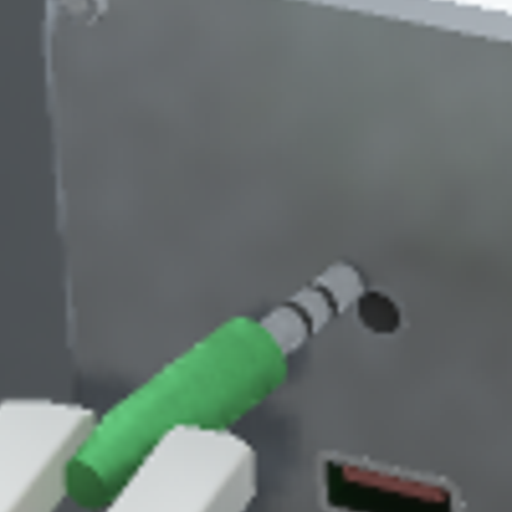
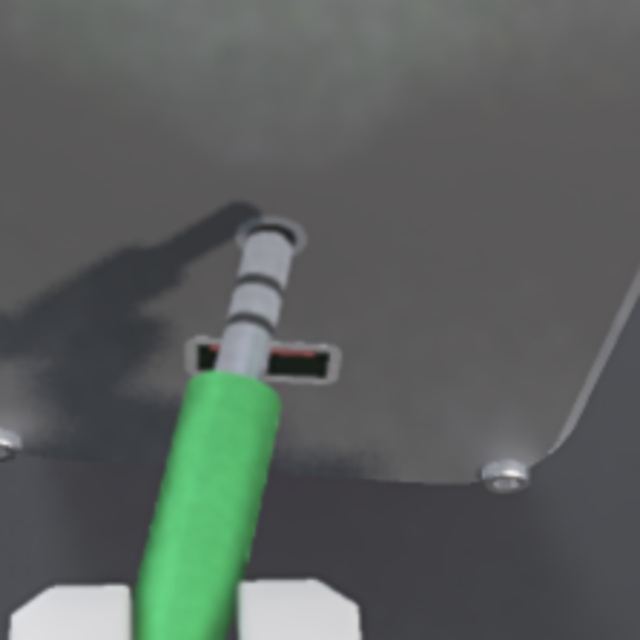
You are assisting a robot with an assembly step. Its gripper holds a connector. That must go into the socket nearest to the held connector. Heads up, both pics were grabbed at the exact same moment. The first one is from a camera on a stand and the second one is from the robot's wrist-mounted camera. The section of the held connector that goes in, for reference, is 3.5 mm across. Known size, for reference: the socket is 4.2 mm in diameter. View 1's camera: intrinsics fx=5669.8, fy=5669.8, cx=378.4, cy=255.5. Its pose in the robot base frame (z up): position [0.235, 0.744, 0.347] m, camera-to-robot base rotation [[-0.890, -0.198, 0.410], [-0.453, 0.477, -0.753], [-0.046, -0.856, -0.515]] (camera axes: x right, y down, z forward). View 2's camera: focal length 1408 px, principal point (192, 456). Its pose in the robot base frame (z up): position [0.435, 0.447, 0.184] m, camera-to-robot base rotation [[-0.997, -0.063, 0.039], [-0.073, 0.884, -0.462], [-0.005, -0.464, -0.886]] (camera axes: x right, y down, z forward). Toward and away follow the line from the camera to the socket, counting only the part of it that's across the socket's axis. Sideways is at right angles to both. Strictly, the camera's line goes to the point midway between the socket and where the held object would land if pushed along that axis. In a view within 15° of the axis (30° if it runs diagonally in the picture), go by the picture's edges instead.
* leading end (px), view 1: (349, 279)
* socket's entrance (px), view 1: (379, 312)
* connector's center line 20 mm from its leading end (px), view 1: (209, 388)
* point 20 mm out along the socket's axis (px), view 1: (270, 429)
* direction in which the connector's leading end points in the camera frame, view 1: [0.57, -0.44, 0.69]
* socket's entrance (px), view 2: (271, 238)
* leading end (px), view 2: (270, 242)
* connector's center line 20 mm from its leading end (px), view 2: (216, 471)
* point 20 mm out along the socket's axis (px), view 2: (258, 456)
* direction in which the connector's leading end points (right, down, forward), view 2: [0.21, -0.87, 0.45]
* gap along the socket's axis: 4.8 mm
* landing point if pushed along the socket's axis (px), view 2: (273, 191)
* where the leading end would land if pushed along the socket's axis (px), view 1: (374, 252)
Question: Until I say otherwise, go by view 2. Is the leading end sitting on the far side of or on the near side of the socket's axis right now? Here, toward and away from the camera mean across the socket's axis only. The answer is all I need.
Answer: near side
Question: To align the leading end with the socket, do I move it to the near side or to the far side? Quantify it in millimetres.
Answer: 6.0 mm to the far side
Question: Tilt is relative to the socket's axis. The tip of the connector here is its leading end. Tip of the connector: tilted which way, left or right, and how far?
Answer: 8.1° to the right
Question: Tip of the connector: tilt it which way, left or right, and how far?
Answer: 8.1° to the left
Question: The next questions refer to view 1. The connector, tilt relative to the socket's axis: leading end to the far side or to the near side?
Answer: near side
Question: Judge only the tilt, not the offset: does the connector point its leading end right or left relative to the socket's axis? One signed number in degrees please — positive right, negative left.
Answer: 6.4
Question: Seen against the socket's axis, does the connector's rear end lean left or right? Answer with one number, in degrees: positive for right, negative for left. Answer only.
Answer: -6.4
